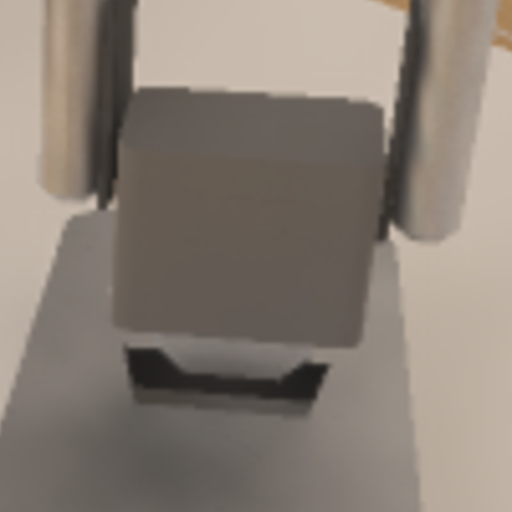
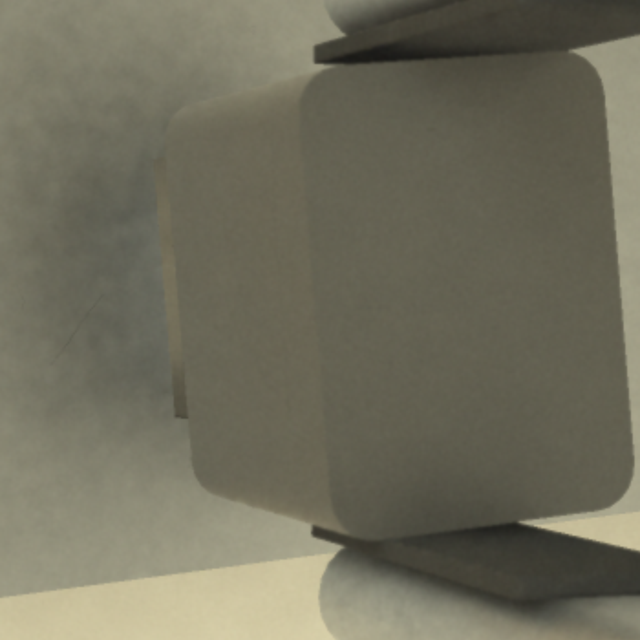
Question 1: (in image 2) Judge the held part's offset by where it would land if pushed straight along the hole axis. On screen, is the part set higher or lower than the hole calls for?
lower
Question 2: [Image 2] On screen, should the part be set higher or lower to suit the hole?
higher
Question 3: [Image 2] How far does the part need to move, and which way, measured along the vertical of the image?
1.0 mm toward the top
